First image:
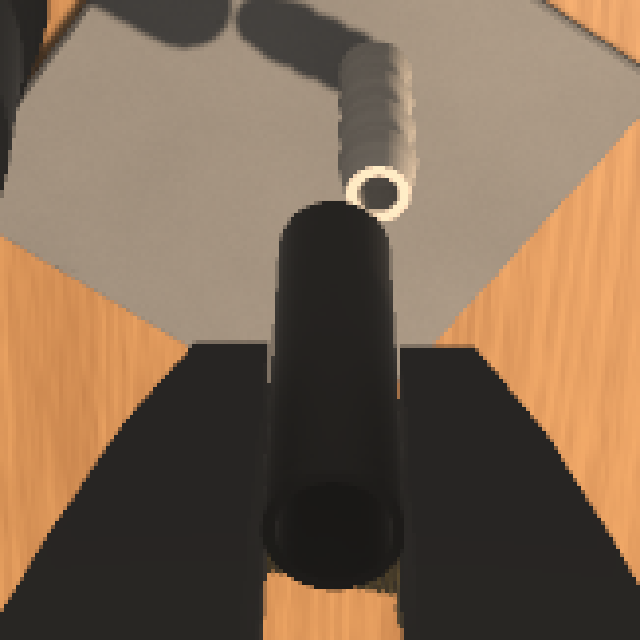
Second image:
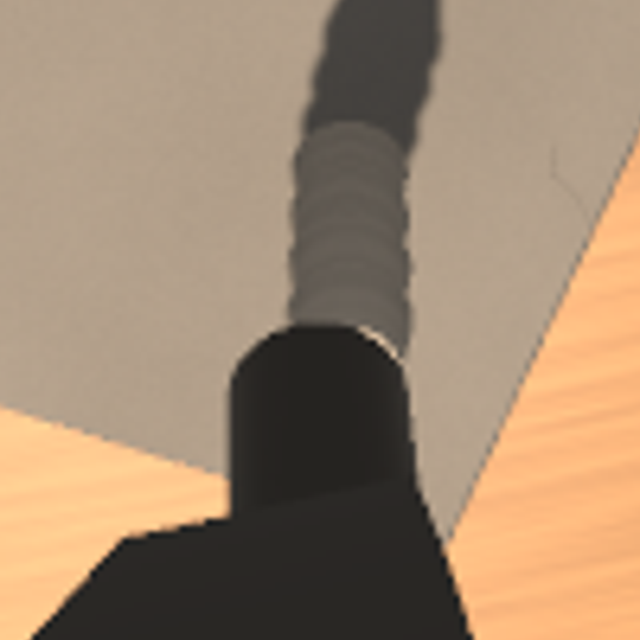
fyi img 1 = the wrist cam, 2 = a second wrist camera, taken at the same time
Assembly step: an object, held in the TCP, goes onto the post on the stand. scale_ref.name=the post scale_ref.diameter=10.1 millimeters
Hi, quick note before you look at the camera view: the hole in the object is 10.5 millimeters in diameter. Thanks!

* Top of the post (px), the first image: [378, 194]
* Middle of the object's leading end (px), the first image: [334, 248]
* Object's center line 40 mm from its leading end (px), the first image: [334, 496]
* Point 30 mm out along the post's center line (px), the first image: [382, 361]
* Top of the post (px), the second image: [348, 372]
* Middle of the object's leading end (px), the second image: [317, 396]
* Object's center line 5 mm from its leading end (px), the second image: [320, 440]
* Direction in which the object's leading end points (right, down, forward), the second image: [-0.01, -0.35, 0.93]
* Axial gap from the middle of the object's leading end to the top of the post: 10 mm
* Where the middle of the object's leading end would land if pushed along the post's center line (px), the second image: [319, 317]
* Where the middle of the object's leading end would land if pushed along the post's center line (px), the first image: [334, 199]
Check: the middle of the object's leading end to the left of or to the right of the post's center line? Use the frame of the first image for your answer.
Left
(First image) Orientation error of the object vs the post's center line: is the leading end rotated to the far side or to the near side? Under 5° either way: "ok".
ok
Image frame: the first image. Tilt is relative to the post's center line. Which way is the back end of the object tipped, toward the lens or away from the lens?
Toward the lens
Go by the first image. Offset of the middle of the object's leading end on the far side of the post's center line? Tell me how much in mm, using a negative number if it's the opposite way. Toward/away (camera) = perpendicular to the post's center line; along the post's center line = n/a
1
